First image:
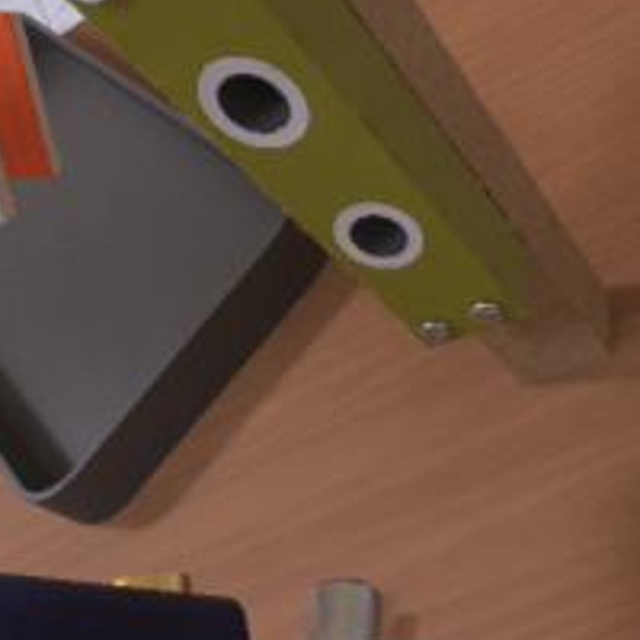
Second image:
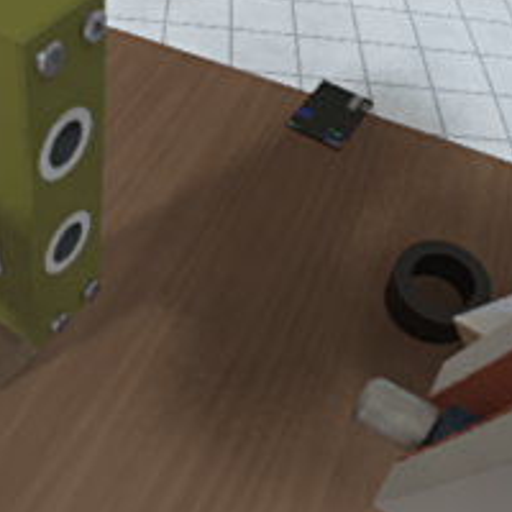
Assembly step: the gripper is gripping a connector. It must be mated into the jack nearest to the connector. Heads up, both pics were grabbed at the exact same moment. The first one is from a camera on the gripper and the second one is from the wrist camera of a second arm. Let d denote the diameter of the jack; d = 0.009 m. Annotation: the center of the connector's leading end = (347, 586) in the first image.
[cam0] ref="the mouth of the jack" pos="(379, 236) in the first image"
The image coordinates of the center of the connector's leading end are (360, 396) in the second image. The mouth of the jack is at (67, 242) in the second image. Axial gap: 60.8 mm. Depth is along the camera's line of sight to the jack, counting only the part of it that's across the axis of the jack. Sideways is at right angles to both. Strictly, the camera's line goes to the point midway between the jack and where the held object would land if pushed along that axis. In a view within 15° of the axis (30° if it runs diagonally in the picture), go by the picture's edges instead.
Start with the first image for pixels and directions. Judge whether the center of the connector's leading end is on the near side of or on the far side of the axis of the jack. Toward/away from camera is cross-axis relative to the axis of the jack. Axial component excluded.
near side
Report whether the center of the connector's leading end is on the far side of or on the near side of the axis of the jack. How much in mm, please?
2.3 mm to the near side
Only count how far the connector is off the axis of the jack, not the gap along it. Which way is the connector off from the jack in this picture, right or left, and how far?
Left, 1.7 mm
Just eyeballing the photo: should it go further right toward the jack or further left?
It should go further right.
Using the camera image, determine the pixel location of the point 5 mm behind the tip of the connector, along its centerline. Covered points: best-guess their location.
(344, 623)
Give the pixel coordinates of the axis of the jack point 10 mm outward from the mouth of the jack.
(376, 286)
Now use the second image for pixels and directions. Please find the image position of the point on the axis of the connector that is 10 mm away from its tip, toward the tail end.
(411, 425)
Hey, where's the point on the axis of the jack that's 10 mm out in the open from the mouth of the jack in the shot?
(110, 268)
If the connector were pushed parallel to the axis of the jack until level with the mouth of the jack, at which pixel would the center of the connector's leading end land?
(68, 232)
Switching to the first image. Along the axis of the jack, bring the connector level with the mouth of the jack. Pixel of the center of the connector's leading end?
(368, 224)
